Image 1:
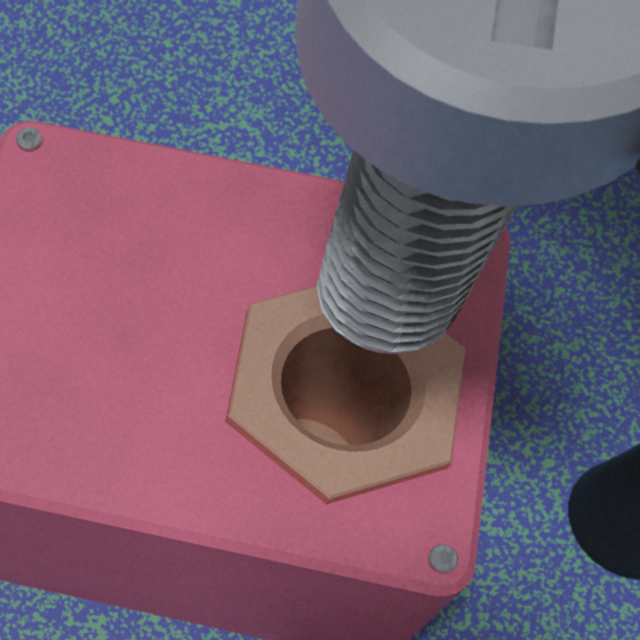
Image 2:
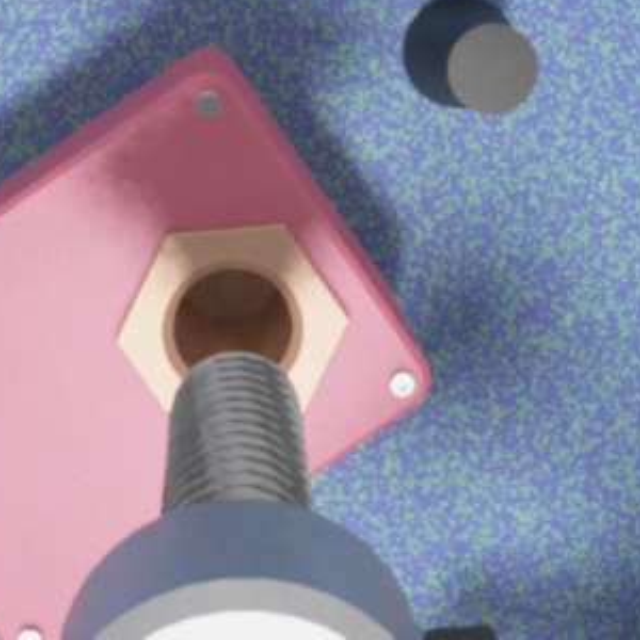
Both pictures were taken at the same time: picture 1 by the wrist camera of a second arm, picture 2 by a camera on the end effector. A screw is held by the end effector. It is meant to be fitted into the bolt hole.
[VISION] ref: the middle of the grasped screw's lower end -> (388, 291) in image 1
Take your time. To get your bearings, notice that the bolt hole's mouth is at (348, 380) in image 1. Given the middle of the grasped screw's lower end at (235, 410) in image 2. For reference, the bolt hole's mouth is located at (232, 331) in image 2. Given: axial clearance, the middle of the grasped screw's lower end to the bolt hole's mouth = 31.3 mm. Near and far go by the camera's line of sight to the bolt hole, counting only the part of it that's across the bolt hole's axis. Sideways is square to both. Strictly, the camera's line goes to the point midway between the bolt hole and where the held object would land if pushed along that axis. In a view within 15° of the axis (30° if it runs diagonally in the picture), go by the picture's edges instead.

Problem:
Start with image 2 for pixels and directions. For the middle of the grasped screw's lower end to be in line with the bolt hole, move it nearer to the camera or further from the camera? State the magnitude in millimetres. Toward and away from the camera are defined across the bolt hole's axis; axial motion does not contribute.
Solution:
nearer, 1.8 mm
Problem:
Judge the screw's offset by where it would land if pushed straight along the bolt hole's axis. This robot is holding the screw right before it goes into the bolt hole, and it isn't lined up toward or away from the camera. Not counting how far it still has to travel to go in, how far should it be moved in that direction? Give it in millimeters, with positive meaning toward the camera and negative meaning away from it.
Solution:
+1.8 mm
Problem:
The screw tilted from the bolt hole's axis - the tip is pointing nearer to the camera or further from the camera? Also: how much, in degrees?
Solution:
nearer, 5 deg
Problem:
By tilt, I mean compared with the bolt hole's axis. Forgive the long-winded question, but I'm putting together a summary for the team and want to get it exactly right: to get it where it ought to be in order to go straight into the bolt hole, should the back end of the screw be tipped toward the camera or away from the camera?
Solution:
Toward
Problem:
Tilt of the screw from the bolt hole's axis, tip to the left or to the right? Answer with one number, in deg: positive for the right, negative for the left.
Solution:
1
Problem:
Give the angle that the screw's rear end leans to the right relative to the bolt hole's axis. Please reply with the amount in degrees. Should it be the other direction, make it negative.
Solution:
-1
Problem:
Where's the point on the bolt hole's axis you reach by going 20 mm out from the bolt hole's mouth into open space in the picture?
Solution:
(234, 372)
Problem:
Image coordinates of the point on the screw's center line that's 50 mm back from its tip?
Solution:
(239, 624)
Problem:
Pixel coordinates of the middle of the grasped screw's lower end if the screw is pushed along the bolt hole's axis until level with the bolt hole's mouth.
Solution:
(232, 341)
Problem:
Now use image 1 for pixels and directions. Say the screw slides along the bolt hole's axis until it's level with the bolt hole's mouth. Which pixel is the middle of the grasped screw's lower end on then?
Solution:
(340, 386)
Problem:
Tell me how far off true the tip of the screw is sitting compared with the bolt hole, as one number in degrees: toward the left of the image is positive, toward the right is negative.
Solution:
-2°
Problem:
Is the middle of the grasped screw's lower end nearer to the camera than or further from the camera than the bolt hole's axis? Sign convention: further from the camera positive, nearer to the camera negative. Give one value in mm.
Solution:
-1.7
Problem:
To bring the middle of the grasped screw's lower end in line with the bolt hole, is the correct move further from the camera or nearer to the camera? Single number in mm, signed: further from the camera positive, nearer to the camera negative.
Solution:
1.7
